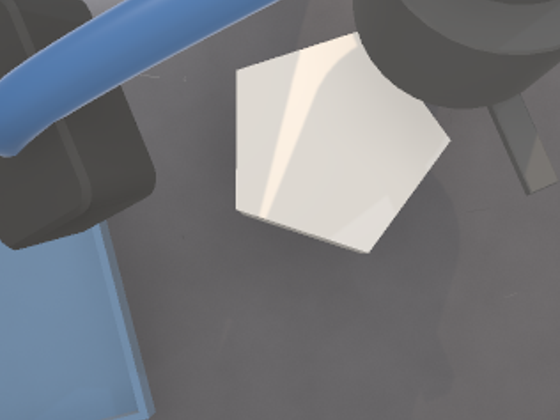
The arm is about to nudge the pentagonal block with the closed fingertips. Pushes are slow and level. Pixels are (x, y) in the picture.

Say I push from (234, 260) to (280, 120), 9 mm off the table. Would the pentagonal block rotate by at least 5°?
Yes.
